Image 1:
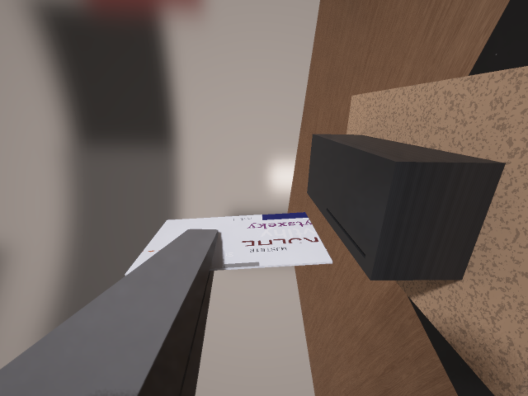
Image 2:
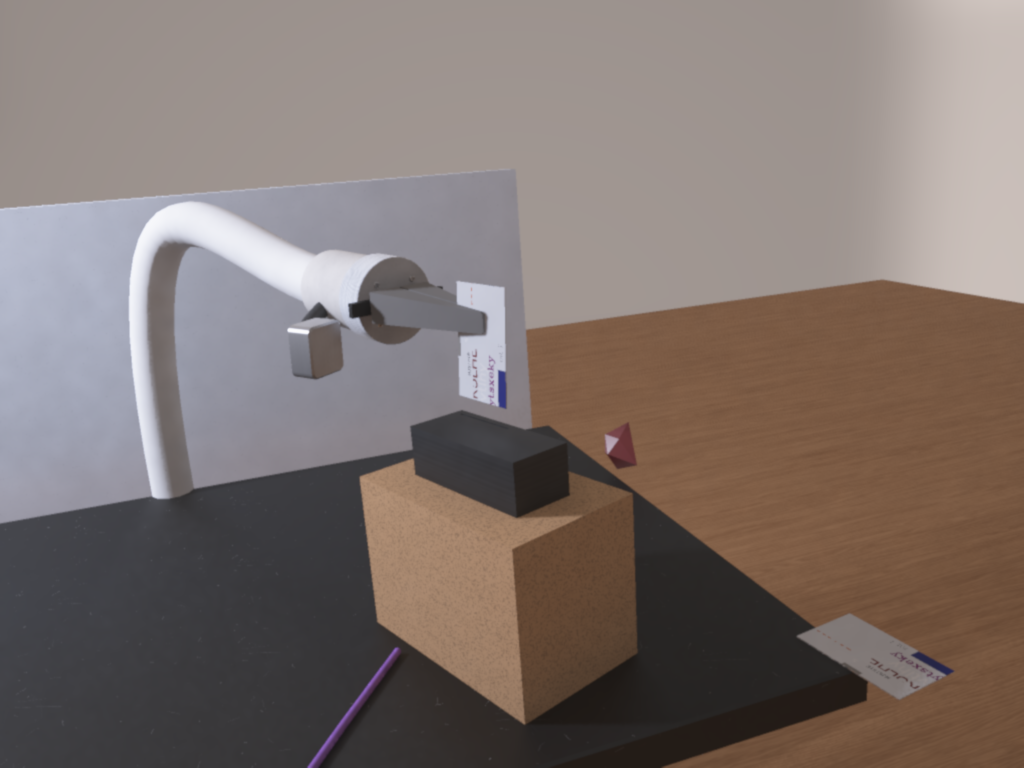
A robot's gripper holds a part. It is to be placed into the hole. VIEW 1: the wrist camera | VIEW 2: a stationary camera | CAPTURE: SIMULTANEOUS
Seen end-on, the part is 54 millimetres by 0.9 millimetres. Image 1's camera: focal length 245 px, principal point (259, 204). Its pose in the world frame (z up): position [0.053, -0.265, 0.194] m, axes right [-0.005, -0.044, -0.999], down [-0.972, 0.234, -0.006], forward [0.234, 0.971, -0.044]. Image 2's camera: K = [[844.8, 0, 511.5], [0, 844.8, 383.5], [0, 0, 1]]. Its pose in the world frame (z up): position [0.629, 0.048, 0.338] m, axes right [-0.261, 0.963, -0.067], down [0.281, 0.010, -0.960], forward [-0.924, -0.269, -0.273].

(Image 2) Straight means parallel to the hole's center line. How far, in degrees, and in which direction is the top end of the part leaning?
3° to the right

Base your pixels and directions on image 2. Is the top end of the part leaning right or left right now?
Right

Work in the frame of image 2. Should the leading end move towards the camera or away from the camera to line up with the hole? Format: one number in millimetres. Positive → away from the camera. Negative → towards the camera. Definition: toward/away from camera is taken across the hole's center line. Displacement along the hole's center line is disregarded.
-2

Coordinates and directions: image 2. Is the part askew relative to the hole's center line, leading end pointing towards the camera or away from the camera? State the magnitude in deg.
Towards, 2 degrees

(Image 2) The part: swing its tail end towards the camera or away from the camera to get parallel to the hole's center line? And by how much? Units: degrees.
Towards, 2 degrees

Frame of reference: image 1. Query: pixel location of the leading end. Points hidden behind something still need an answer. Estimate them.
(316, 232)

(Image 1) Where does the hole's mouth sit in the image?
(341, 228)

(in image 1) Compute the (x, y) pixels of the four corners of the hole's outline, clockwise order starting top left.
(326, 207), (364, 254), (364, 257), (326, 210)

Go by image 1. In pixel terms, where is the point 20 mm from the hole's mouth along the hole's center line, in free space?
(304, 228)

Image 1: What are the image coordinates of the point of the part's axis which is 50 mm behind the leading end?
(220, 238)

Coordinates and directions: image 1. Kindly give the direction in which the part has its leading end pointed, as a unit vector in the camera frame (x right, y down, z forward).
[1.00, -0.06, 0.01]

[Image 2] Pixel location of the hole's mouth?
(483, 420)

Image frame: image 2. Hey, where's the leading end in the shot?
(482, 401)

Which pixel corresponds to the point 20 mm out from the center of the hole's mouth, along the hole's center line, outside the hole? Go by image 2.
(481, 394)

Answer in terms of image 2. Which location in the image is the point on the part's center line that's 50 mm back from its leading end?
(481, 334)

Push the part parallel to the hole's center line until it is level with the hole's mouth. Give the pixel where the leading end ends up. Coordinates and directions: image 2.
(484, 419)

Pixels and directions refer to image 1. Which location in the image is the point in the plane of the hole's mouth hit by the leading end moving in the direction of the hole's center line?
(342, 232)

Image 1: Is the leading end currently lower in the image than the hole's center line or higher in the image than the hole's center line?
Lower
